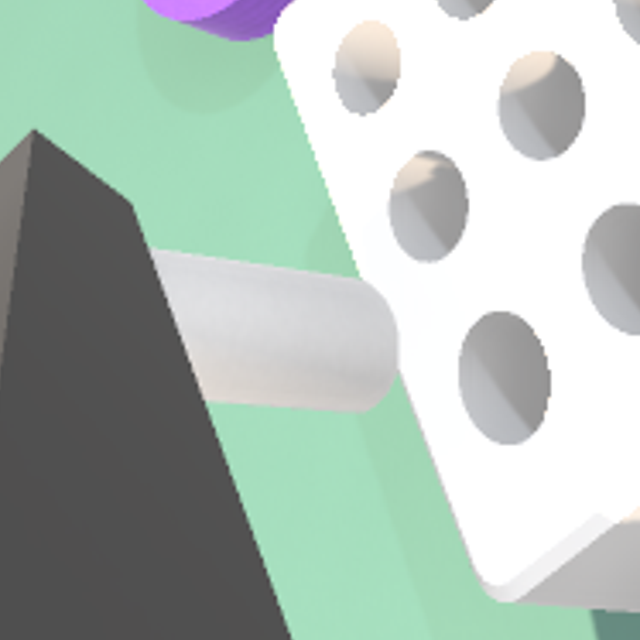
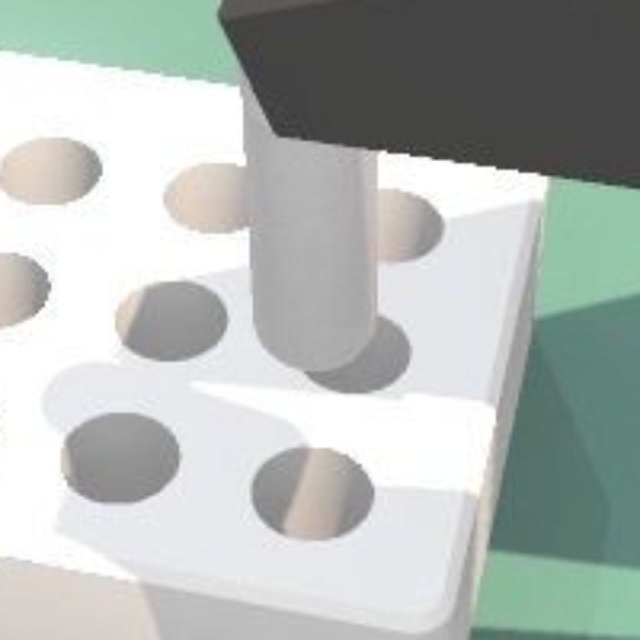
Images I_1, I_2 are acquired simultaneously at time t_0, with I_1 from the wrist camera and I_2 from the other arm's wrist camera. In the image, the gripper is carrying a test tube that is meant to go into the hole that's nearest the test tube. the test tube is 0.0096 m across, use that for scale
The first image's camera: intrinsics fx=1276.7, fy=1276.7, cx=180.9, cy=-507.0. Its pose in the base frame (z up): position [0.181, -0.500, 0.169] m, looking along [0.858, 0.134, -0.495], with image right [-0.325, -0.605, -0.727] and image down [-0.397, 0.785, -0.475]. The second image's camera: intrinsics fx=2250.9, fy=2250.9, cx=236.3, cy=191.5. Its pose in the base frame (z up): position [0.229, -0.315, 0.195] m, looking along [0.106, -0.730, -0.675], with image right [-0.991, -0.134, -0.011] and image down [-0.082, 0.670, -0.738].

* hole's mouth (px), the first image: (503, 376)
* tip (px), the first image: (363, 345)
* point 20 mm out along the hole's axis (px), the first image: (362, 345)
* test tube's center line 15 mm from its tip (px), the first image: (227, 329)
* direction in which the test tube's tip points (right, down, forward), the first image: [0.79, 0.39, 0.46]
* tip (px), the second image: (315, 327)
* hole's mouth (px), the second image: (312, 492)
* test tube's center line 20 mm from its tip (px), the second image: (311, 154)
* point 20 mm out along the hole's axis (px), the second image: (315, 327)
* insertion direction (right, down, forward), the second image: [0.01, 0.74, 0.67]
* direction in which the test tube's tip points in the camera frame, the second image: [0.04, 0.66, 0.75]
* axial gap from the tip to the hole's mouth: 19.9 mm
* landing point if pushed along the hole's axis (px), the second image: (312, 492)
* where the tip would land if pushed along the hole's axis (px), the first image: (503, 376)
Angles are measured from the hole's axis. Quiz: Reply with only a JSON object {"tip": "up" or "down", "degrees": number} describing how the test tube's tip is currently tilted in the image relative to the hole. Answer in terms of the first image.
{"tip": "up", "degrees": 4}
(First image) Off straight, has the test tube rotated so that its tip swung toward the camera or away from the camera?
Toward the camera
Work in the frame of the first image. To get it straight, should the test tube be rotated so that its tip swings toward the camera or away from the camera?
Away from the camera
